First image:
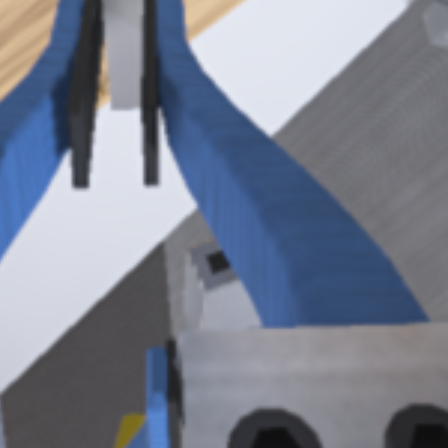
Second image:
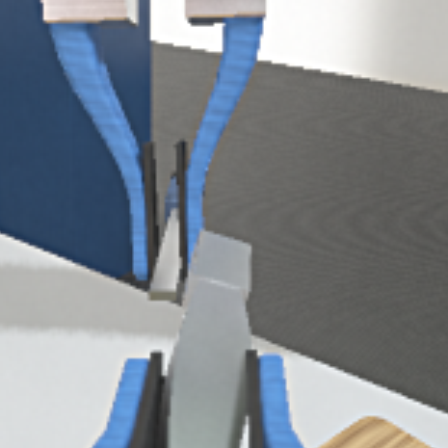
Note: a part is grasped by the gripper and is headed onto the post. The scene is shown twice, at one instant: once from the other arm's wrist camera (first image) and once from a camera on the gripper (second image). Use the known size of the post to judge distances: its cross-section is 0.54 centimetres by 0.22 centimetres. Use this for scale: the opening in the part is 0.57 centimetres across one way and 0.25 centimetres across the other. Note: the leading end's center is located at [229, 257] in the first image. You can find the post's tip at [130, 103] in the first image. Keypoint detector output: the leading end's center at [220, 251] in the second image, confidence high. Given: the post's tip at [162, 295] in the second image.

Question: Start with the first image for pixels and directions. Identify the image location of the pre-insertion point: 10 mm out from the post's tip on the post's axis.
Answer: [134, 155]
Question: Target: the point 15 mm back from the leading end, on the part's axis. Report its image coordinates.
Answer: [222, 314]
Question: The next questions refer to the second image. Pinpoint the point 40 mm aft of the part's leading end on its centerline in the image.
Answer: [204, 394]
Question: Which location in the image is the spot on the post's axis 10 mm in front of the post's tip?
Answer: [157, 316]
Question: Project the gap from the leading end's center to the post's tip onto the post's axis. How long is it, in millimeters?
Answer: 13.2 mm
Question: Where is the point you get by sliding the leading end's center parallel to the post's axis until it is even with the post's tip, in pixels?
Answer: [222, 228]
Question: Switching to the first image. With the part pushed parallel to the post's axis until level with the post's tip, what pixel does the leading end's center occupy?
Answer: [229, 186]
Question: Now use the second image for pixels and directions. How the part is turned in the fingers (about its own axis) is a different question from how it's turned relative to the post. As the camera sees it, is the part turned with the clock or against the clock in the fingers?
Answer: with
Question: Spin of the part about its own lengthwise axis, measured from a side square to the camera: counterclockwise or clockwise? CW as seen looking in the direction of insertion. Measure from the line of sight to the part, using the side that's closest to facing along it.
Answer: Clockwise
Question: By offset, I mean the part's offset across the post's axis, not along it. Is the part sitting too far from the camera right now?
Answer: No
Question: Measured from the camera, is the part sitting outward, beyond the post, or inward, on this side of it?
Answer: Inward
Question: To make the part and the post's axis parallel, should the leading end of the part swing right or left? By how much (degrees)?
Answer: Left, 1 degree
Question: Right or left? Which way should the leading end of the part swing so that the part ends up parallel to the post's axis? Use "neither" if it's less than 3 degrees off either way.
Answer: neither
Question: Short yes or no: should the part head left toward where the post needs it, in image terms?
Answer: Yes
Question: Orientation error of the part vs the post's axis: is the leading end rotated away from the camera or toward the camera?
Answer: Toward
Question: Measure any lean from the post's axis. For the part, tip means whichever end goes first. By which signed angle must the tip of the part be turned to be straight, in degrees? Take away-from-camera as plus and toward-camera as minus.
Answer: +8°
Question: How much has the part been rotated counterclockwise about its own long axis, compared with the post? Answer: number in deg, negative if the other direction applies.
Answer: -20
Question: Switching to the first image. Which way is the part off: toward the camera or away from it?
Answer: Toward the camera, 13.8 mm.
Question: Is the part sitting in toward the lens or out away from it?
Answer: in
